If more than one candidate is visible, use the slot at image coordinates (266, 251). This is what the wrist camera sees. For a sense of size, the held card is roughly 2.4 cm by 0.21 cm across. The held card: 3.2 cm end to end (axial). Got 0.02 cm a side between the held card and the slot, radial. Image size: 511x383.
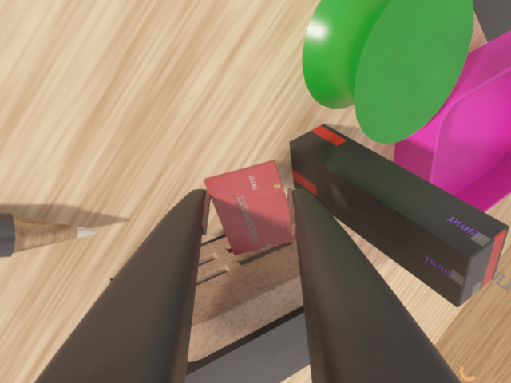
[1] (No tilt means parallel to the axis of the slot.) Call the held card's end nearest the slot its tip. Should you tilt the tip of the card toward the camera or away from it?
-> away

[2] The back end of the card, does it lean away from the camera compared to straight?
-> Yes

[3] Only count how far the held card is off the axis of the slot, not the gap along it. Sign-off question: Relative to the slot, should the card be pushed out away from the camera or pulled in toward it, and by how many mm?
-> Out away from the camera, 9.0 mm

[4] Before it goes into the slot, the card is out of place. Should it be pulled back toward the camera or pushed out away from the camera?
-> Pushed out

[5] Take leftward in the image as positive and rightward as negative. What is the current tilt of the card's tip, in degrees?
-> -19°

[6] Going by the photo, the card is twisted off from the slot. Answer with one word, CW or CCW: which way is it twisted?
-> CW

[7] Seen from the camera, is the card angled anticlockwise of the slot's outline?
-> No

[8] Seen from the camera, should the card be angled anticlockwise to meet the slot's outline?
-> Yes
